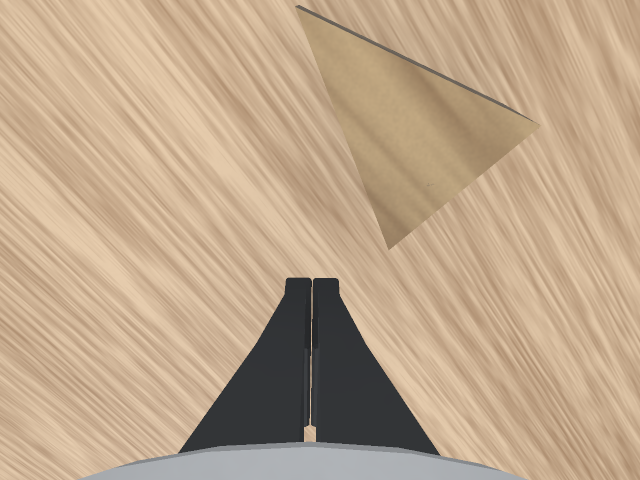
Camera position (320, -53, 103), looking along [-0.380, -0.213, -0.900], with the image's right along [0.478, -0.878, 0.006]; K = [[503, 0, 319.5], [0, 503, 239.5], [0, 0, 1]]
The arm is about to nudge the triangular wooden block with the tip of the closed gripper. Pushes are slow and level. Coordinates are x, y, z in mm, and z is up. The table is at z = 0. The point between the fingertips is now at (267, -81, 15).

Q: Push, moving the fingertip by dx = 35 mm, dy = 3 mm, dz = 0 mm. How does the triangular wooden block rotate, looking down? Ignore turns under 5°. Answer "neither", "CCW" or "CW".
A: CCW

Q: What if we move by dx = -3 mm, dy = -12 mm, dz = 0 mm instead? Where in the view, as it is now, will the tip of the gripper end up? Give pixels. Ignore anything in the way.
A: (354, 346)

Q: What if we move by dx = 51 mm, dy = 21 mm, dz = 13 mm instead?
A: (353, 38)

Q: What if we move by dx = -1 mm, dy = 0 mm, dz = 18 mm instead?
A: (308, 378)
